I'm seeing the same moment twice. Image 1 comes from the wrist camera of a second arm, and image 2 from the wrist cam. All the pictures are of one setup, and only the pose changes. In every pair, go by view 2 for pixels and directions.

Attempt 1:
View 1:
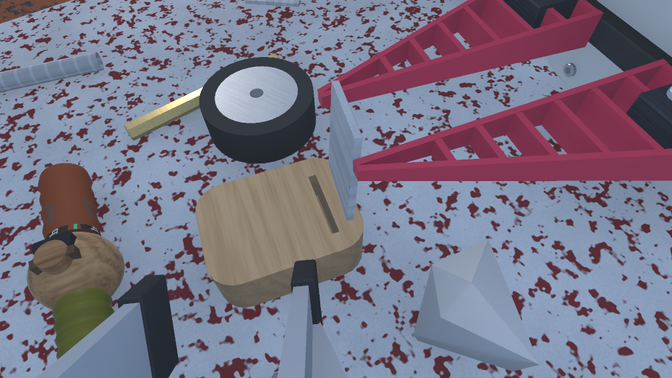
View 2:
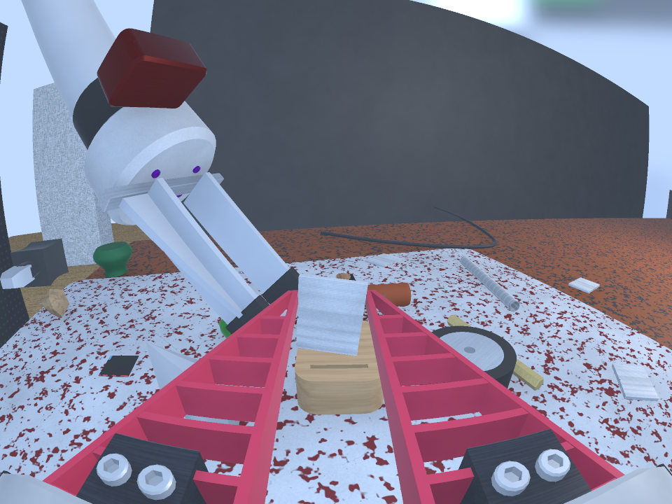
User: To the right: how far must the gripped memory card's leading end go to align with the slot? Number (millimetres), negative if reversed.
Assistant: 5.1

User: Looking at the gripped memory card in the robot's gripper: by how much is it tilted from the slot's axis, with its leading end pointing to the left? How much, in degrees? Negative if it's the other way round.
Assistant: 5

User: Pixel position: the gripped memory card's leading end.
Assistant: (326, 350)

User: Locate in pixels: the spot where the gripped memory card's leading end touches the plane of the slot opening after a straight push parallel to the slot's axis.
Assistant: (327, 373)

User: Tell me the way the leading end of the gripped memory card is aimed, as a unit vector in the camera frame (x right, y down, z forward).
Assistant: [-0.09, 0.92, 0.38]

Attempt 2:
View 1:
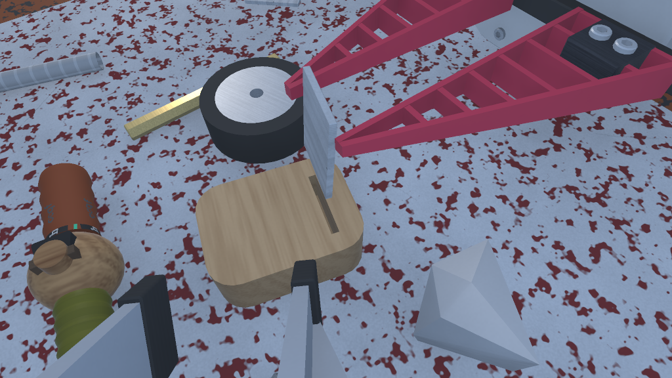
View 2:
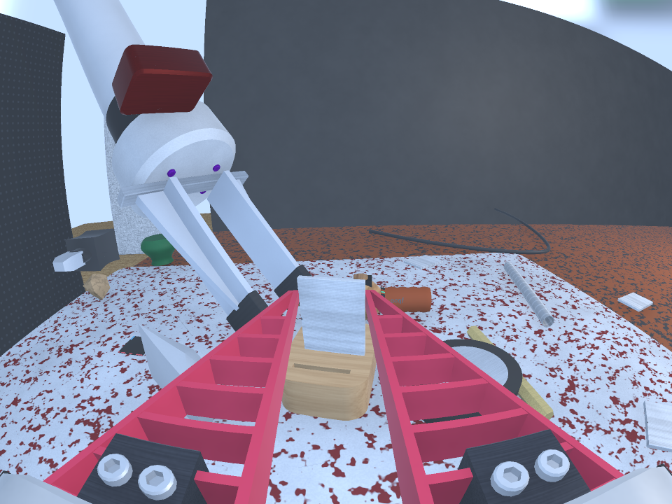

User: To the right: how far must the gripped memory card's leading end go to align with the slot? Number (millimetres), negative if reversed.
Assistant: -5.8

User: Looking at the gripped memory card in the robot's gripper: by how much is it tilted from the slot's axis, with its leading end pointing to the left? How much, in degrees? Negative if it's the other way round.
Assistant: -1

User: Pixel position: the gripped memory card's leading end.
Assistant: (334, 351)

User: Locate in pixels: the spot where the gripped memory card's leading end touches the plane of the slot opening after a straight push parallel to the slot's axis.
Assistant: (335, 371)

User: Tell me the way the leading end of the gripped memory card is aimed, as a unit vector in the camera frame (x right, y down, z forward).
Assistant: [0.04, 0.93, 0.36]

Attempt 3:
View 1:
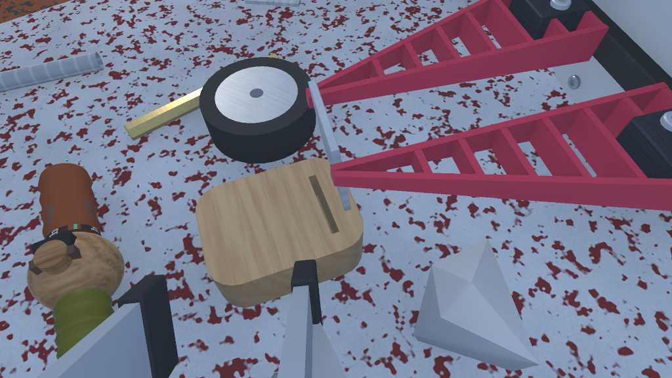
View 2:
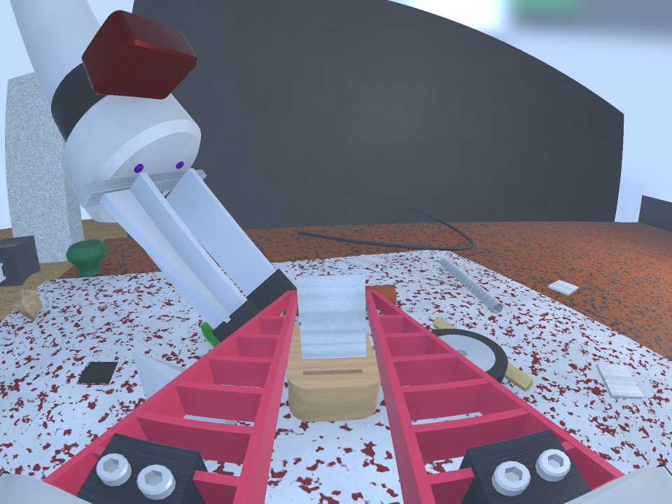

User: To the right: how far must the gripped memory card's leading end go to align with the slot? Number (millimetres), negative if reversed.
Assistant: -0.2

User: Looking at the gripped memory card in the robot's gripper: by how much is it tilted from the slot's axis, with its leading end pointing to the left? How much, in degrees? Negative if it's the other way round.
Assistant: -4

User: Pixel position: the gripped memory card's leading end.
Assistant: (334, 357)

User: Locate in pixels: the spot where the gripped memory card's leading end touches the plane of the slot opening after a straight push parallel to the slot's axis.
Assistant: (333, 380)

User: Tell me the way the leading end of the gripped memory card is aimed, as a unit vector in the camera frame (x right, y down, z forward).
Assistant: [0.04, 0.98, 0.17]

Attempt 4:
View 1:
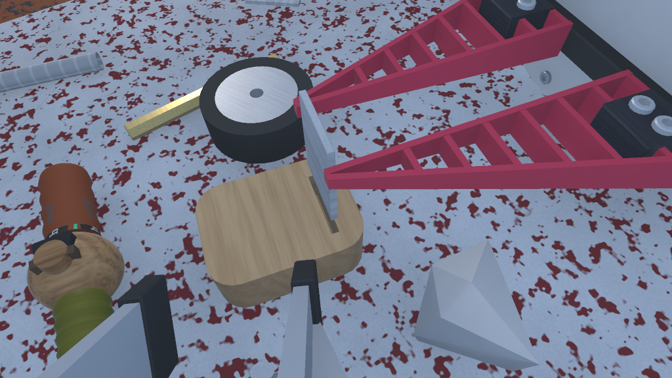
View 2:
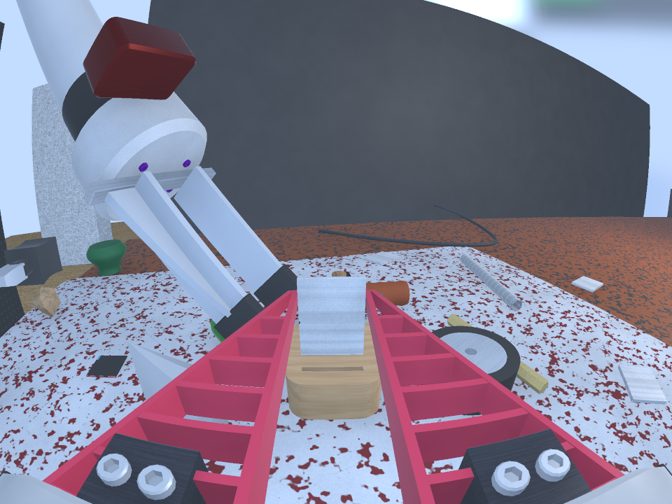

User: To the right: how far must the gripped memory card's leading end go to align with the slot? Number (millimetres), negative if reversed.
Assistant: 0.0

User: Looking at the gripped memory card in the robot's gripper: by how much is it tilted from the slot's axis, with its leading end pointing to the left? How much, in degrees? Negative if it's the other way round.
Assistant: 0

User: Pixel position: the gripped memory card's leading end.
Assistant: (332, 353)

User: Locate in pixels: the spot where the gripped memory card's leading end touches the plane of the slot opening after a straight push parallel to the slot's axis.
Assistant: (332, 369)

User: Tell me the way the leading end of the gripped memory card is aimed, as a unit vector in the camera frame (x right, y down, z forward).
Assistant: [0.00, 0.96, 0.29]
